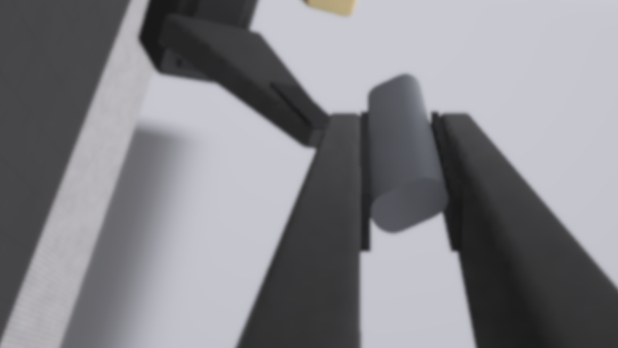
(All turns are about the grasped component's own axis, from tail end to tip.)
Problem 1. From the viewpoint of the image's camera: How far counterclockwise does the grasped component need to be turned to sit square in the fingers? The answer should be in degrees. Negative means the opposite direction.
-26.1
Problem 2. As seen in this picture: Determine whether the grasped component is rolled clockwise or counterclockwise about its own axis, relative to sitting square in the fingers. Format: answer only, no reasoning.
counterclockwise
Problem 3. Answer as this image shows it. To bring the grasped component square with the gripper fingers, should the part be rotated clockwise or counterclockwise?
clockwise
